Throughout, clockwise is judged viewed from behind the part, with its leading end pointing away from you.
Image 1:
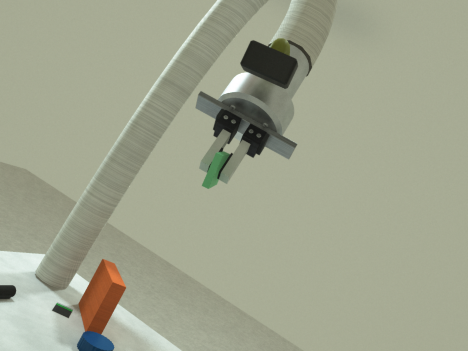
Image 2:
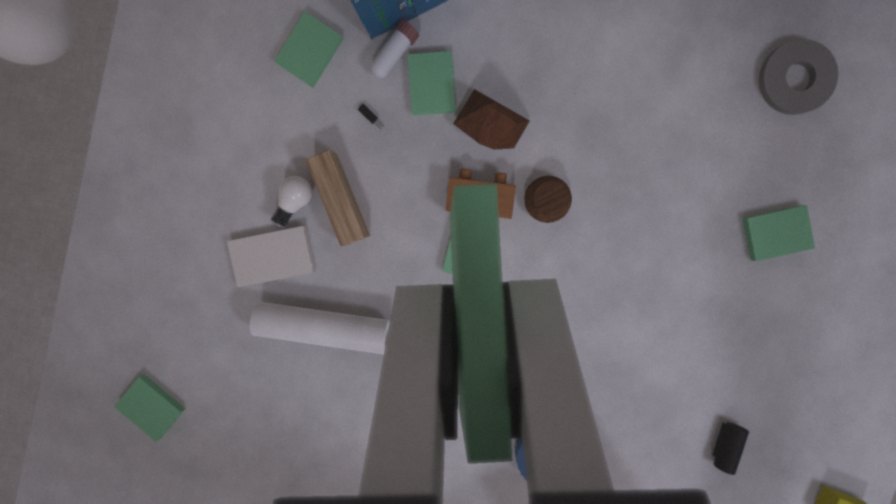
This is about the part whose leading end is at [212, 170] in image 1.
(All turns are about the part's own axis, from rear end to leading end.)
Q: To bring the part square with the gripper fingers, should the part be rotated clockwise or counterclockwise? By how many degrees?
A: Counterclockwise, 5°
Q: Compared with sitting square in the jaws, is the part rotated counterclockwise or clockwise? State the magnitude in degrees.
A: Clockwise, 5°
